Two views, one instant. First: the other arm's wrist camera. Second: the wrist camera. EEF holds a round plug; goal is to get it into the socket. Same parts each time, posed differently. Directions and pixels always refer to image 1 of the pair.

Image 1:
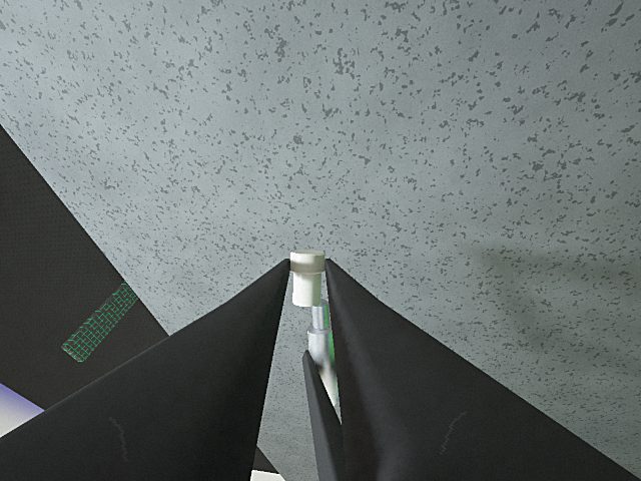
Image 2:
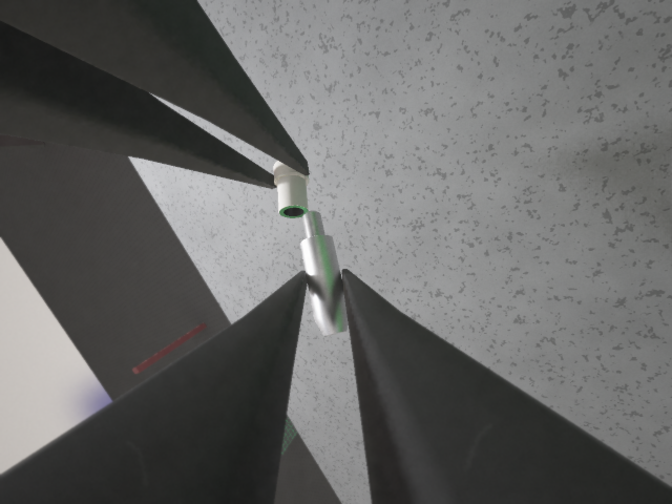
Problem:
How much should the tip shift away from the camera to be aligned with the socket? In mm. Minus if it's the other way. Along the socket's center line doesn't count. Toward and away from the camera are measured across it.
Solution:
-5

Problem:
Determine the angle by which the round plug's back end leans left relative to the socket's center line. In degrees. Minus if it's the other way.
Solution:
-5
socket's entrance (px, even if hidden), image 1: [307, 302]
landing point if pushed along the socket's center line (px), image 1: [320, 299]
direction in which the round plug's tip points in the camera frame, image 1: [-0.08, -0.99, -0.14]

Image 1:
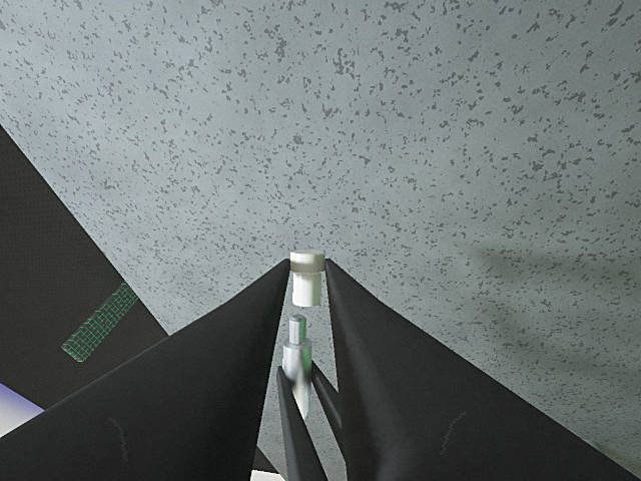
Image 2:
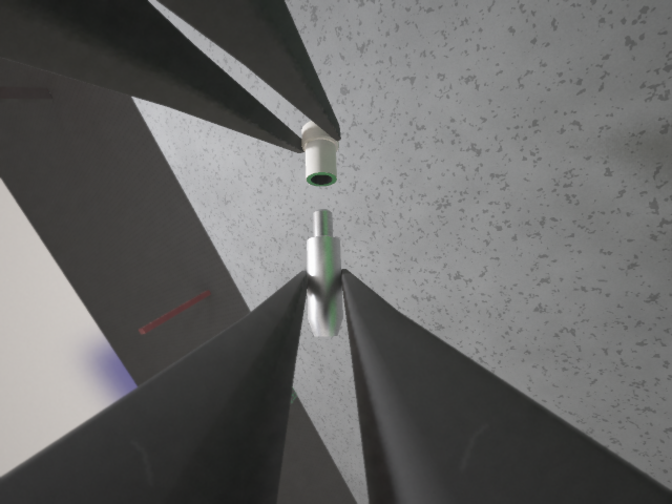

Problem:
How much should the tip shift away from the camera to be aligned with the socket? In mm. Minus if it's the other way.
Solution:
-9

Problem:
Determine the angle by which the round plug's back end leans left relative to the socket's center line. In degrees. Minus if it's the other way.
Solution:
0
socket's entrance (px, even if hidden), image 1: [307, 302]
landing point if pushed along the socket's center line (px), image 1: [298, 296]
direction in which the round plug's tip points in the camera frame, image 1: [0.02, -1.00, -0.09]

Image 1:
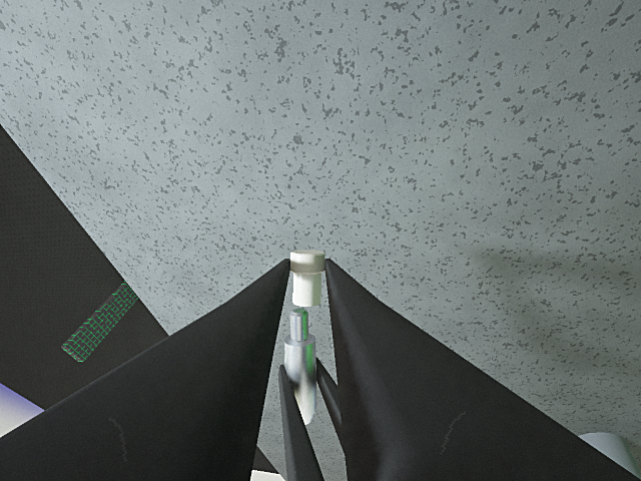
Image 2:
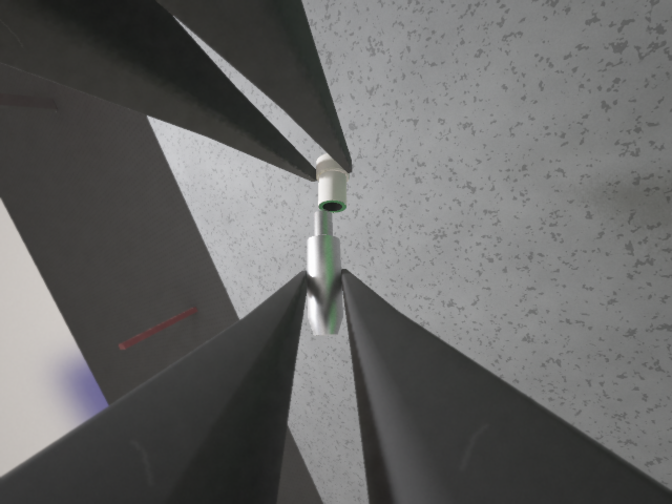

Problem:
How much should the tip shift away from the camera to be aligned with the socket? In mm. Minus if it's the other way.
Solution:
+2

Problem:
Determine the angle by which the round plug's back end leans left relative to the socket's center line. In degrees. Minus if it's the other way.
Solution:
-2
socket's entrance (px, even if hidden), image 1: [307, 302]
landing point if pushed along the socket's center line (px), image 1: [299, 303]
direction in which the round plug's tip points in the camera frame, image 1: [-0.02, -0.99, -0.11]

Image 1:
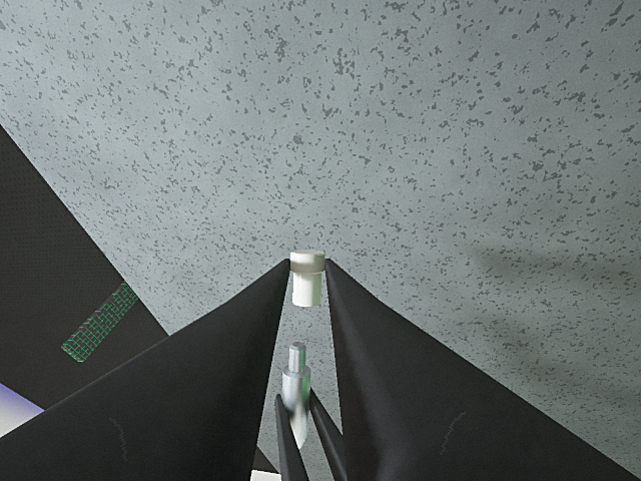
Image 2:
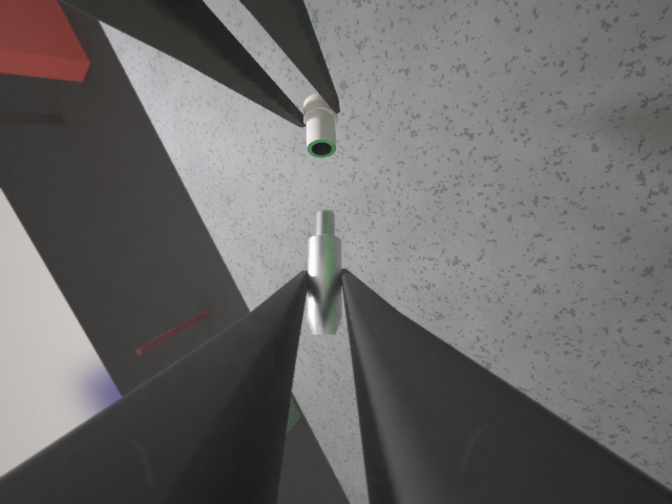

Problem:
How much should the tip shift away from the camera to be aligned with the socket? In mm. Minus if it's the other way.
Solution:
-11

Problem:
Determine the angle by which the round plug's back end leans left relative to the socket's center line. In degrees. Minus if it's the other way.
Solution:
+2
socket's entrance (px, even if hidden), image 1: [307, 302]
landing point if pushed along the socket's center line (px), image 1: [298, 295]
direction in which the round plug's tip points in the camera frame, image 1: [0.05, -1.00, -0.07]

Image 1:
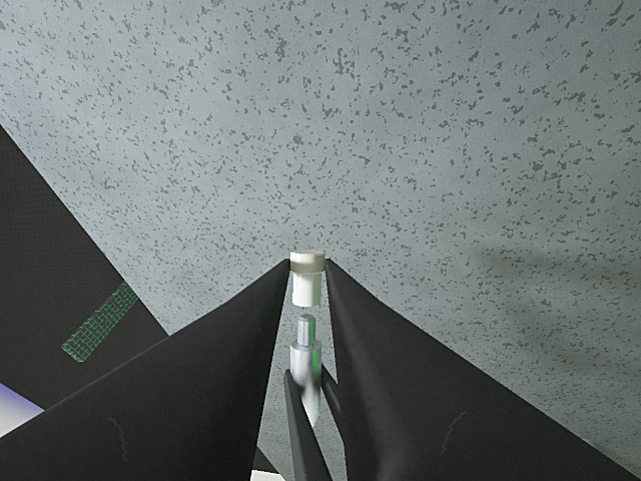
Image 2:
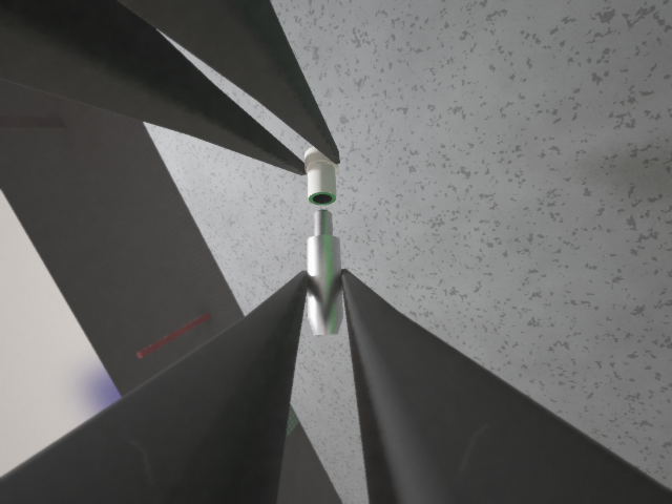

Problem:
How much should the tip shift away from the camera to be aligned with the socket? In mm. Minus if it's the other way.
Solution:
0

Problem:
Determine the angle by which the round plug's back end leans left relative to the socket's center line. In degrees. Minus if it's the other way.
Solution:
0
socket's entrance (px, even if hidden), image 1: [307, 302]
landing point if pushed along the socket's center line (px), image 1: [307, 302]
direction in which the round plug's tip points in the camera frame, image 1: [0.02, -1.00, -0.09]
